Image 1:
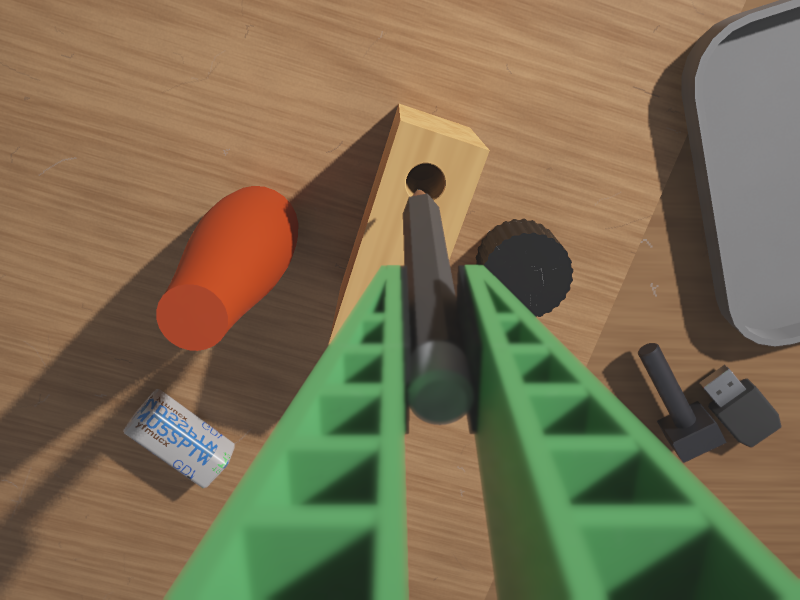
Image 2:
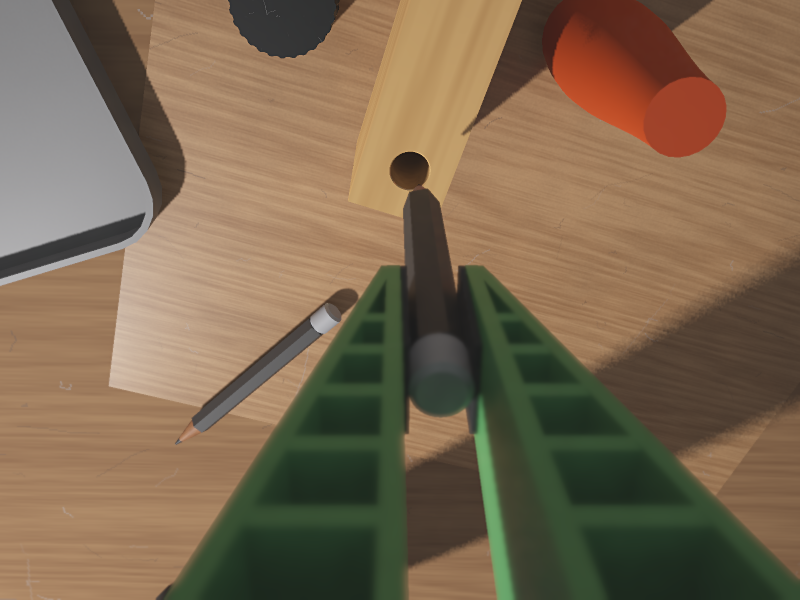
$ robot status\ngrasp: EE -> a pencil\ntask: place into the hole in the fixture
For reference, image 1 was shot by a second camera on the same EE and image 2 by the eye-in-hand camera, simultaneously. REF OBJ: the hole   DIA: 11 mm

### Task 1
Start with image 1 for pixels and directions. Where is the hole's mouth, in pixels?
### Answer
(425,183)

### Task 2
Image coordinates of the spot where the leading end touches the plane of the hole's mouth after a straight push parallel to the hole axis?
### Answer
(417,182)

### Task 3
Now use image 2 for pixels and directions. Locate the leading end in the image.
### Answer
(419,185)

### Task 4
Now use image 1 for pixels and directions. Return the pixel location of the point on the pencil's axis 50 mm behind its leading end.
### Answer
(426,261)

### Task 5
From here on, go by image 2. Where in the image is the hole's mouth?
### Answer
(410,170)

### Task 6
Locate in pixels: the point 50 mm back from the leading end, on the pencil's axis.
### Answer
(426,255)

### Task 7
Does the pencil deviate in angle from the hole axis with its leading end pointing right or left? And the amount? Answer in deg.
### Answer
Left, 1°

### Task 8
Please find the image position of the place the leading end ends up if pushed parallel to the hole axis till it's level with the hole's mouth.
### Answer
(418,171)

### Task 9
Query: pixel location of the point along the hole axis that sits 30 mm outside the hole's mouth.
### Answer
(412,214)

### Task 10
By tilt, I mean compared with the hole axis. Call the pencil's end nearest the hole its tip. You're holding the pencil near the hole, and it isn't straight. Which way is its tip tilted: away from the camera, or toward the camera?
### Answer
away

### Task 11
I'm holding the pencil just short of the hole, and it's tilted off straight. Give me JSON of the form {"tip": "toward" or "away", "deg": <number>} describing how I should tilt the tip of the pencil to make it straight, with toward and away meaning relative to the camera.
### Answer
{"tip": "toward", "deg": 5}

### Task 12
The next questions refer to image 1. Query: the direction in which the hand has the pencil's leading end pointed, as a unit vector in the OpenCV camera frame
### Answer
[0.00, -0.43, 0.90]

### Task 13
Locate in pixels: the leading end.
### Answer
(418,190)

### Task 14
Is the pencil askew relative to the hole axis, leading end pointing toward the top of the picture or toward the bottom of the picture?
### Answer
Up

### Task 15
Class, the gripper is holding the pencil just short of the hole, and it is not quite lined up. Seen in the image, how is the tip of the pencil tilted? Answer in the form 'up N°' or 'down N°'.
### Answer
up 5°
